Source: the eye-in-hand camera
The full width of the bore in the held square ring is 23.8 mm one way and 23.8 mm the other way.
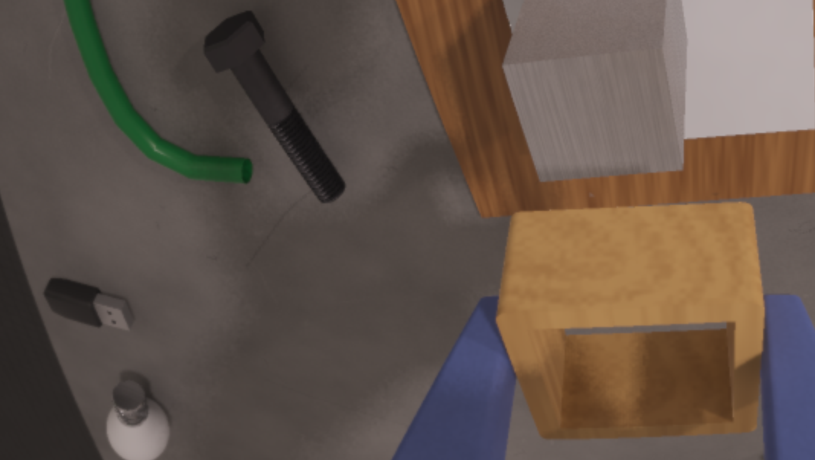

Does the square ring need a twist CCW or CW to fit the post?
It needs a 5° twist CCW.
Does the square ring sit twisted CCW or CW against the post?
It sits twisted 5° CW.
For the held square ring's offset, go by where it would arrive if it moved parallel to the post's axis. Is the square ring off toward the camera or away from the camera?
away from the camera
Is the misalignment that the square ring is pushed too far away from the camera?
Yes
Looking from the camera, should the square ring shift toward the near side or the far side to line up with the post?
Near side
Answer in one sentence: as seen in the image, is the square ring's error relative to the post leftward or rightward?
Its error is rightward.
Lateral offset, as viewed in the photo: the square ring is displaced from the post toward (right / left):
Right
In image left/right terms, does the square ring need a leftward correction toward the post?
Yes
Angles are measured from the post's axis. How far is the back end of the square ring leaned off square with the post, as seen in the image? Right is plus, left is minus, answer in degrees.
3°
